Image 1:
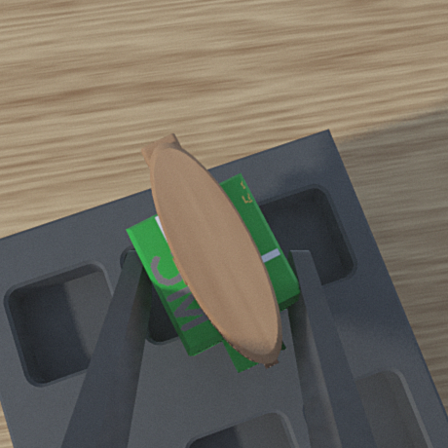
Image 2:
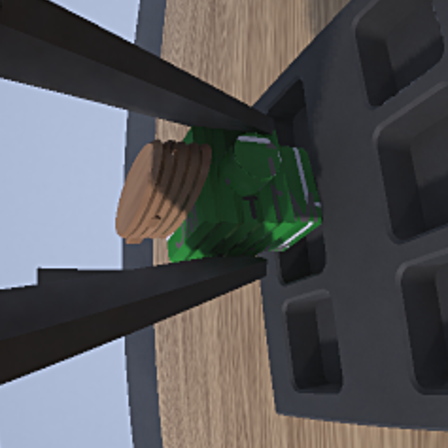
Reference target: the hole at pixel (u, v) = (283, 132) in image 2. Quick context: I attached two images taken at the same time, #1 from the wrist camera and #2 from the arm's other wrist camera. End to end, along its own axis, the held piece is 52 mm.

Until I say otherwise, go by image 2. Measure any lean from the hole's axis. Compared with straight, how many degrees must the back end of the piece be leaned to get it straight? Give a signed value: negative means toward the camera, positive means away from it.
+3°
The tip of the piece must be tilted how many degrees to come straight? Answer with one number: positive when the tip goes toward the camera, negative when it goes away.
+3°
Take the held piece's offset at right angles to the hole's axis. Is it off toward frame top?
No
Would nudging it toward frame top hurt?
No
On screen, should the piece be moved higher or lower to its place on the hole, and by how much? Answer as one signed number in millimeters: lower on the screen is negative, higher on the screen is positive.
+22.0 mm
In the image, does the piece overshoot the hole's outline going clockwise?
No.
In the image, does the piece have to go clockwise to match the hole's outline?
Yes.
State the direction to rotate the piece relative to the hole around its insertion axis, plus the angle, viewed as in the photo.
clockwise, 7°
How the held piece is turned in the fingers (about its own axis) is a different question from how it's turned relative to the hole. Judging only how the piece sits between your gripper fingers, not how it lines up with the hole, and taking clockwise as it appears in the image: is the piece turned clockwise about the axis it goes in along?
No
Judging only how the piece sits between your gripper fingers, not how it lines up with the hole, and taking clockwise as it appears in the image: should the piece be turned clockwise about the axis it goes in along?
Yes
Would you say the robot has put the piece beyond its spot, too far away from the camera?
No
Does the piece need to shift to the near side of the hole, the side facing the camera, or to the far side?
far
